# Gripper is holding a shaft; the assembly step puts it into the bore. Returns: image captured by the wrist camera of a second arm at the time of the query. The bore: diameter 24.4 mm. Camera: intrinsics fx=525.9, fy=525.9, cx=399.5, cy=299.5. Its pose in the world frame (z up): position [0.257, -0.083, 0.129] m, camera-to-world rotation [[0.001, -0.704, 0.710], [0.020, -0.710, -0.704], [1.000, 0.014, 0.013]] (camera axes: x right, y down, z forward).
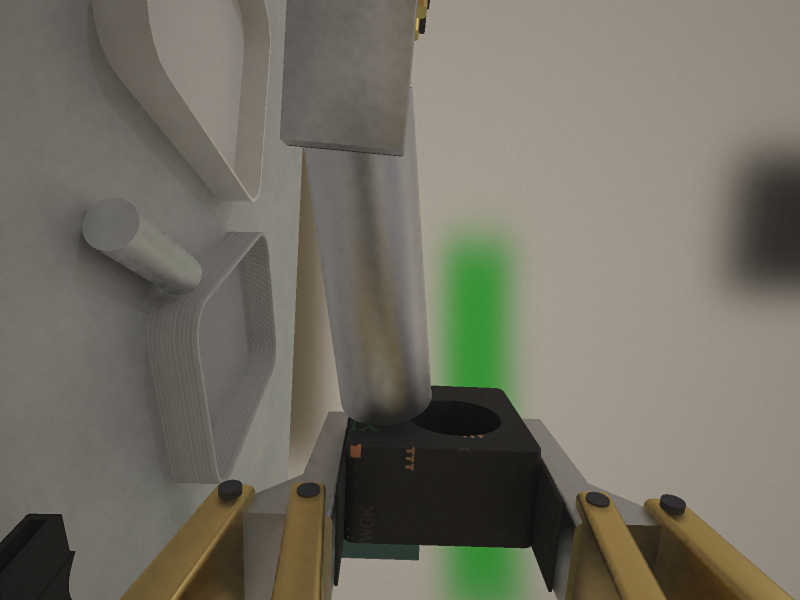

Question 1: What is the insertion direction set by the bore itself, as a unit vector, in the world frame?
[-0.58, -0.81, -0.03]

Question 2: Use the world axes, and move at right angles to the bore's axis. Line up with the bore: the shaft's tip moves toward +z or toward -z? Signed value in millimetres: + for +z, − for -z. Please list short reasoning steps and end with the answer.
Move to the right ≈ 17.9 mm, along [-0.07, 0.02, 1.00]
Move away from the viewer ≈ 1.5 mm, along [0.81, -0.58, 0.07]
z: 17.9 × 1.0 + 1.5 × 0.07 = 18.0 mm
=> 18.0

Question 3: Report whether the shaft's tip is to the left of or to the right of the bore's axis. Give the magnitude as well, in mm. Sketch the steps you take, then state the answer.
Leading end at (386, 397), bore at (454, 416)
Gap along the axis ≈ 4.6 mm
Pushed straight in, it lands at (385, 414)
Its miss has a component of 68.6 px to the left
Scale that way ≈ 3.83 px/mm
Offset = 68.6 / 3.83 = 17.9 mm
=> left, 17.9 mm

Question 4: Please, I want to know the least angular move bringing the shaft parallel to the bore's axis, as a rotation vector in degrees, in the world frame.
[6, -4, -15]

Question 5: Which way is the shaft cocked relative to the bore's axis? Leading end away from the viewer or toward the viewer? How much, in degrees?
away, 15°

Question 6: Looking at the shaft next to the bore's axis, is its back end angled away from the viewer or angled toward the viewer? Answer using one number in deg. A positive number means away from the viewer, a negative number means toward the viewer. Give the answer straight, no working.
-15

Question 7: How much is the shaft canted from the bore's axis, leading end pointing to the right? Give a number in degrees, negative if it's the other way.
6

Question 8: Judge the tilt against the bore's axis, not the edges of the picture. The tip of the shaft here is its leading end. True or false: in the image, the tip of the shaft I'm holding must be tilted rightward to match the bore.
False

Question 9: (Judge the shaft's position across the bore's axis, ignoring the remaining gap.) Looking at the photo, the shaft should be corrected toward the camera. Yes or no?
No

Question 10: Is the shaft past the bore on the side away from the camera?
No

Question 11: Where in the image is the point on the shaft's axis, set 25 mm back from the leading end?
(377, 310)

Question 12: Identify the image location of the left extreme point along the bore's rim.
(407, 413)

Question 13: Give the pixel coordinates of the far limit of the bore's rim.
(452, 400)

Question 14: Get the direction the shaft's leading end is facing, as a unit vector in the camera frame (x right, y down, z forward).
[0.08, 0.91, 0.41]

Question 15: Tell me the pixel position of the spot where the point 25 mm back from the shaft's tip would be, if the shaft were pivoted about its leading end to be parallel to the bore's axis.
(390, 302)
